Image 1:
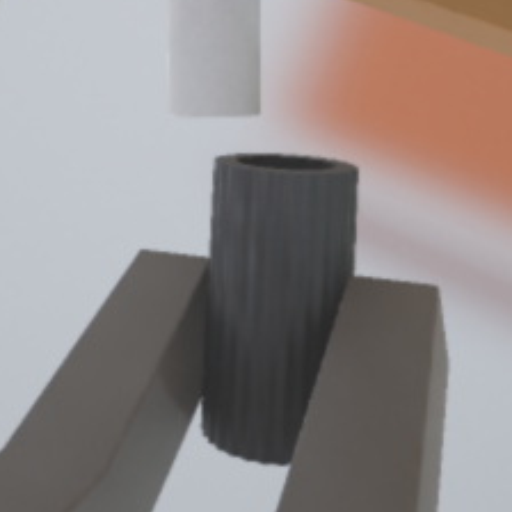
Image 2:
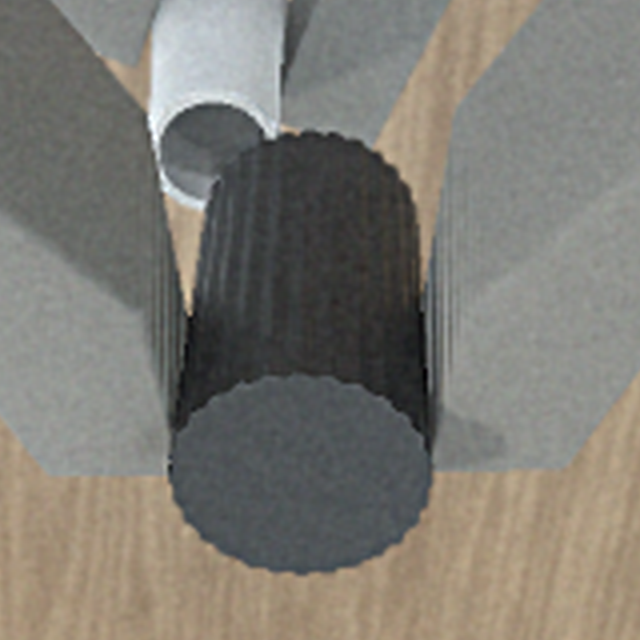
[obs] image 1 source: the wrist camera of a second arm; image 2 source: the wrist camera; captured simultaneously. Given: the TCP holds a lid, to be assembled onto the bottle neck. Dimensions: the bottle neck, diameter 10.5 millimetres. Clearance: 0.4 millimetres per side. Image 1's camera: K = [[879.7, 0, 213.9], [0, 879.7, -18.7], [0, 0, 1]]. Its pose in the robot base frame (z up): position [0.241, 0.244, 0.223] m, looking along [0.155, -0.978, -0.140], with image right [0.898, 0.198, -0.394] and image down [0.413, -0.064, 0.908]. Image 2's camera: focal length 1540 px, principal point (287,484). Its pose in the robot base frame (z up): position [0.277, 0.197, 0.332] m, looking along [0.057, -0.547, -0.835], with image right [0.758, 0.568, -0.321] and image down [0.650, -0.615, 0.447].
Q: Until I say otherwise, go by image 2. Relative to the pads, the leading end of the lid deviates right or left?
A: right
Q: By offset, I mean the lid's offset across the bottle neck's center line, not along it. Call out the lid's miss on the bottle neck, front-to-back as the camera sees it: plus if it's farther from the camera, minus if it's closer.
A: +3.5 mm
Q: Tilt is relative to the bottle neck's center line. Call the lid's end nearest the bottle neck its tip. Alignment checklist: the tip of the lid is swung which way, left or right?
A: right
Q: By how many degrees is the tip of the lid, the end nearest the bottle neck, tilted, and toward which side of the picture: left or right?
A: 3° to the right
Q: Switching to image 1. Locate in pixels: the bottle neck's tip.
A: (214,115)
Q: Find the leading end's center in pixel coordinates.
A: (285,162)
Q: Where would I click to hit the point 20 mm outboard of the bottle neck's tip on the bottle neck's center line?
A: (214,295)
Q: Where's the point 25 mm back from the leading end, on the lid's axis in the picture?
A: (275,388)
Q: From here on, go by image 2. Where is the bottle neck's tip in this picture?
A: (214,153)
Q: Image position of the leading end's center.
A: (311,227)
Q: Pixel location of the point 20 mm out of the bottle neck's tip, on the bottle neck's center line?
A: (209,298)
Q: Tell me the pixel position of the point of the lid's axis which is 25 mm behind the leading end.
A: (302,433)
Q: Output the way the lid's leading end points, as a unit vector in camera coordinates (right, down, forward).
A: [0.03, -0.65, 0.76]
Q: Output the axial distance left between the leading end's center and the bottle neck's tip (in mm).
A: 5.3 mm
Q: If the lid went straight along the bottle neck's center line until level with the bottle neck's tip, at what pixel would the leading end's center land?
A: (308,191)
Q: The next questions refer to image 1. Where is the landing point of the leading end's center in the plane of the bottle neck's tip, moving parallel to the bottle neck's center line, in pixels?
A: (285,115)
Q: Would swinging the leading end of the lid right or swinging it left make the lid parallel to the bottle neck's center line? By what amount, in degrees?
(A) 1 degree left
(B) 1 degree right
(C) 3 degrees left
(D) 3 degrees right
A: C
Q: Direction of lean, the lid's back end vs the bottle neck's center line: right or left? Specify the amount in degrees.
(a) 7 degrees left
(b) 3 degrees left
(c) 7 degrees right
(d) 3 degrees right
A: b
